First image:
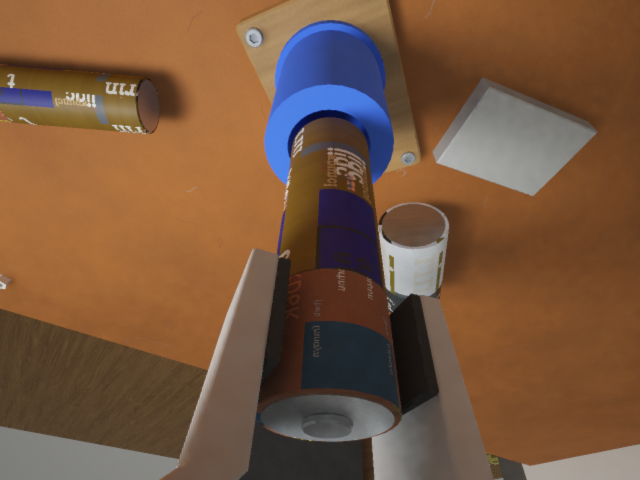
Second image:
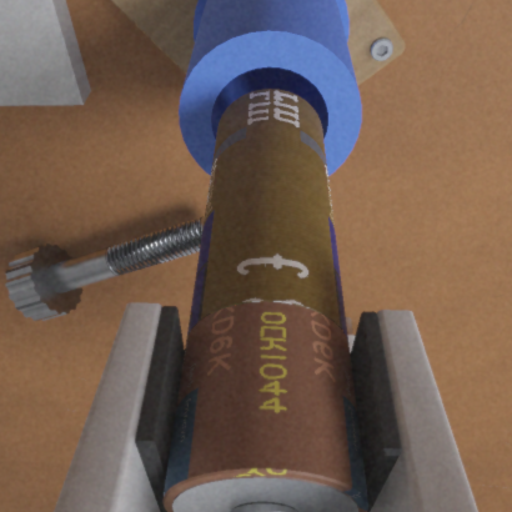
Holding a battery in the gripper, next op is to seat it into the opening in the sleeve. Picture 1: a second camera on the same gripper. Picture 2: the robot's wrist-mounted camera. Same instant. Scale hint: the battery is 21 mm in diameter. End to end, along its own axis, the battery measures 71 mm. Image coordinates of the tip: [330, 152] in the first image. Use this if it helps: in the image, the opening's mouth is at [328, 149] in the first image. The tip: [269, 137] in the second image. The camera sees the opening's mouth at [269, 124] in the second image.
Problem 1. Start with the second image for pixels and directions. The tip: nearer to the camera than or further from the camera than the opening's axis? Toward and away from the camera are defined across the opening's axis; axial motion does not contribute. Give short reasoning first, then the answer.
The second image: tip at [269, 137], opening at [269, 124]
The first image: tip at [330, 152], opening at [328, 149]
Let g be the gap along the axis, d the offset away from the second image's camera, and s the offset to the right in the second image
s ≈ 0.1 mm
In the second image it looks 2.6 mm out along the axis: 0.51 g + 0.86 d = 2.6
In the first image it looks 0.8 mm out along the axis: 0.53 g - 0.8 d - 0.3 s = 0.8
Solving: g = 3.2 mm, d = 1.1 mm
Answer: further

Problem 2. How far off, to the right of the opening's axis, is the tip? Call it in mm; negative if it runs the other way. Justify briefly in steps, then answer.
Tip at [269, 137], opening at [269, 124]
Gap along the axis ≈ 3.2 mm
Pushed straight in, it lands at [269, 128]
Its miss has a component of 0.3 px to the right
Scale that way ≈ 4.93 px/mm
Offset = 0.3 / 4.93 = 0.1 mm
Answer: 0.1

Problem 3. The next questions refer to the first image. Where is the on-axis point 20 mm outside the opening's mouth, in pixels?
[328, 193]

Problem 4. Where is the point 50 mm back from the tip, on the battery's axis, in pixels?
[328, 303]

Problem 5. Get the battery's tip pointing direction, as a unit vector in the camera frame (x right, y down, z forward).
[0.03, -0.71, 0.70]

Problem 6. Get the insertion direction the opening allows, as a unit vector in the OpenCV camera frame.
[0.03, -0.72, 0.70]

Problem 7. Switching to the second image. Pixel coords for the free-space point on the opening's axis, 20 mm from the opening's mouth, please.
[268, 184]

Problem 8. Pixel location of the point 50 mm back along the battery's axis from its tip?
[267, 348]

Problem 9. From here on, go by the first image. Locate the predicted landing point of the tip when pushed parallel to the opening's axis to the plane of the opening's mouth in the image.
[330, 146]
